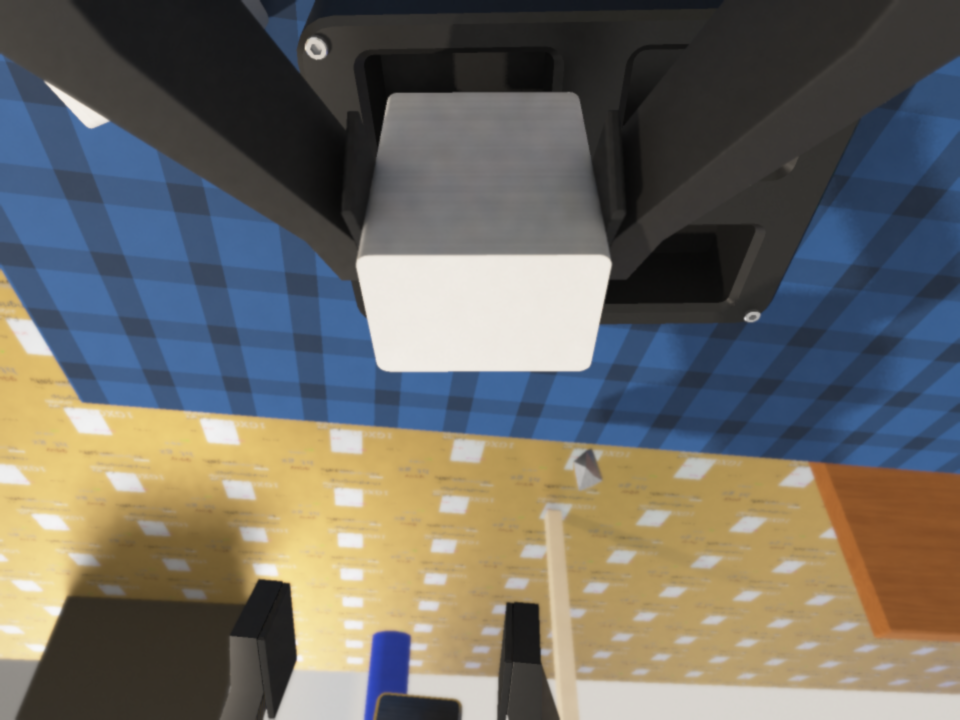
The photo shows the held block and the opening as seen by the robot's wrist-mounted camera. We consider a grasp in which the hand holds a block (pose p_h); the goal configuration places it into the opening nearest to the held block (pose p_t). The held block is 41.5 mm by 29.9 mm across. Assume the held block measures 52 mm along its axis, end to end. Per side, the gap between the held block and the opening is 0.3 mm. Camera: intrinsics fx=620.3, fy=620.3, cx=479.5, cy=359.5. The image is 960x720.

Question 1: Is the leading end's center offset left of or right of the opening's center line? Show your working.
Leading end at (483, 154), opening at (461, 122)
Gap along the axis ≈ 7.5 mm
Pushed straight in, it lands at (483, 137)
Its miss has a component of 22.7 px right
Scale that way ≈ 4.22 px/mm
Offset = 22.7 / 4.22 = 5.4 mm
Final answer: Right
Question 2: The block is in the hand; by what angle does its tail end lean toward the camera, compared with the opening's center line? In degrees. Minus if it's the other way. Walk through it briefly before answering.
Leading end at (483, 154)
50 mm back along its center line: (483, 310)
If it were straight, that would be at (483, 310)
The difference has a component of 0.0 px away from the camera
At about 3.85 px/mm, that's 0.0 / 3.85 = 0.0 mm
Its tail end leans asin(0.0 / 50) = 0° that way
Final answer: 0
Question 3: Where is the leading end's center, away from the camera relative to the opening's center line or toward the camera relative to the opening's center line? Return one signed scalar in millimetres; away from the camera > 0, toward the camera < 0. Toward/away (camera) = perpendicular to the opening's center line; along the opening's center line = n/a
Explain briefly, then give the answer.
Leading end at (483, 154), opening at (461, 122)
Gap along the axis ≈ 7.5 mm
Pushed straight in, it lands at (483, 137)
Its miss has a component of 13.8 px away from the camera
Scale that way ≈ 3.88 px/mm
Offset = 13.8 / 3.88 = 3.6 mm
Final answer: 3.6
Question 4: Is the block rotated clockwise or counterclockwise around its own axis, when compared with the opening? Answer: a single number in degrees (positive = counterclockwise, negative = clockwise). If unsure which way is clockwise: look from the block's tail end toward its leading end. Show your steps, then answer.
Across its leading end, its midline runs from (394, 155) to (573, 154)
Matched to the opening, that would run from (394, 156) to (573, 153)
So it's rolled about 1° clockwise
Final answer: -1
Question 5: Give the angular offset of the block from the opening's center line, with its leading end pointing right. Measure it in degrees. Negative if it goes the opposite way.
0
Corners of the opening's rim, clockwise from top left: (360, 59), (555, 55), (546, 177), (380, 179)
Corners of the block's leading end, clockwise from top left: (386, 92), (580, 92), (566, 207), (400, 208)
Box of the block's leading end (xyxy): [386, 92, 580, 208]
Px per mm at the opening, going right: 4.3
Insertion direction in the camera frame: [0.00, -0.77, 0.63]
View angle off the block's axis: 32 degrees
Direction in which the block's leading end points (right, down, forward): [0.00, -0.77, 0.63]
